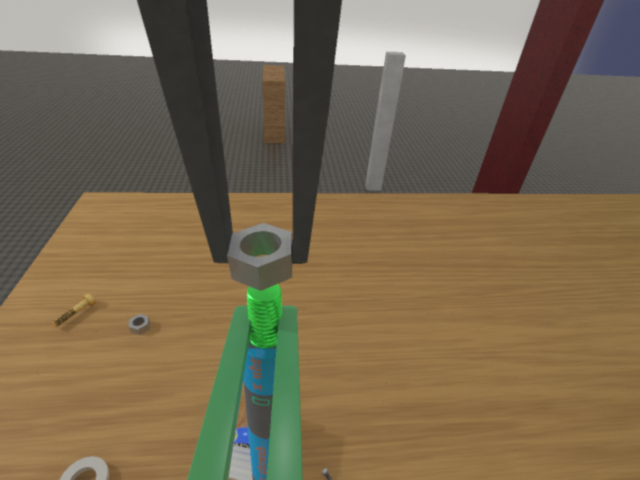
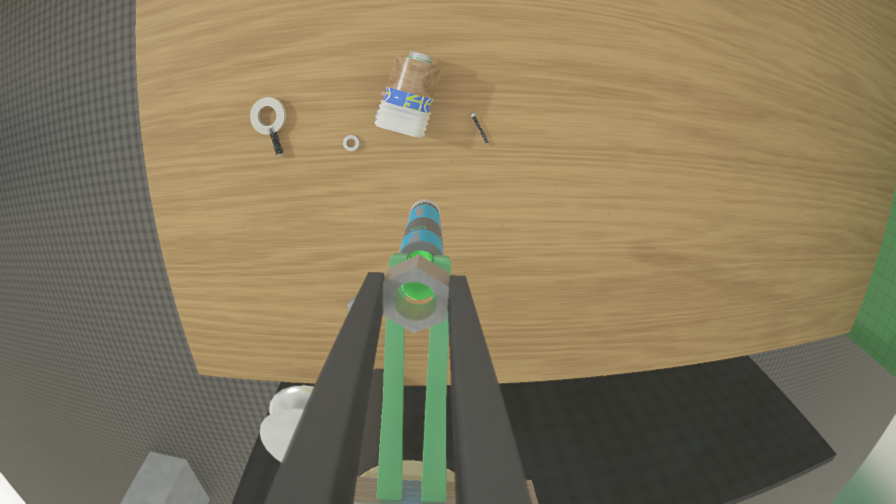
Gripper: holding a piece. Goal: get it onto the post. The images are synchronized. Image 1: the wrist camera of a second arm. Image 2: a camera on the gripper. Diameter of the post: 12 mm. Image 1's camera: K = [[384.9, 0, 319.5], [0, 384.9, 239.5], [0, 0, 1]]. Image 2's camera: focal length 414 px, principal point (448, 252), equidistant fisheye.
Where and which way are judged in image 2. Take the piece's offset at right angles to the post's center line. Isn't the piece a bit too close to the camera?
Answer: Yes
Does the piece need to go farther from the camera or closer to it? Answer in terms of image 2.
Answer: Farther from the camera, by 2.2 mm.
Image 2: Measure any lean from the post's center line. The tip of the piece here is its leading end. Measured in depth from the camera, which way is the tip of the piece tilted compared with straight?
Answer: Toward the camera
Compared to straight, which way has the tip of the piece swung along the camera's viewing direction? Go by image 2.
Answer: Toward the camera
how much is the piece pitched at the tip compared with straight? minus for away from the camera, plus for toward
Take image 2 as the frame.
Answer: +6°
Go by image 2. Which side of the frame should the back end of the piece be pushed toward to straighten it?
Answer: Right
